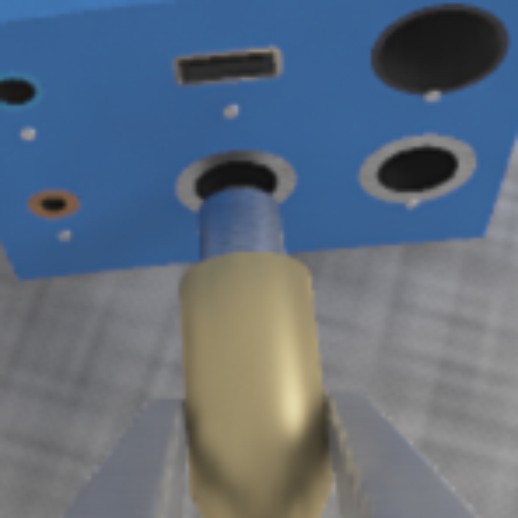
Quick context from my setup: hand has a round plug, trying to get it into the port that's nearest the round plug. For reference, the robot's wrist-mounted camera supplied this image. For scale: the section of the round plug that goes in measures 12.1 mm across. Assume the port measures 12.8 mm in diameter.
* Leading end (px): (237, 201)
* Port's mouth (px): (236, 184)
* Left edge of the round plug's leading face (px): (209, 204)
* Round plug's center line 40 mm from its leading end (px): (259, 458)
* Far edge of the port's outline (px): (238, 207)
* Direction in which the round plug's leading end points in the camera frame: [-0.05, -0.93, 0.36]
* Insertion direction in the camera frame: [-0.07, -0.93, 0.36]
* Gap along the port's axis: 4 mm
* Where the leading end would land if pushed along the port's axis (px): (235, 181)
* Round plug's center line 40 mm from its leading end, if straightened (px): (264, 458)

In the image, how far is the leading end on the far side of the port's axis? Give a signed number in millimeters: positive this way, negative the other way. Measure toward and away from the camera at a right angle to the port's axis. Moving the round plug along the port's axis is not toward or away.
-1

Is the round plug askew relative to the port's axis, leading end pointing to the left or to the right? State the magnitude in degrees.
Right, 1 deg

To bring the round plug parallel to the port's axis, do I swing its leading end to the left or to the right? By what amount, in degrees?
Left, 1 deg
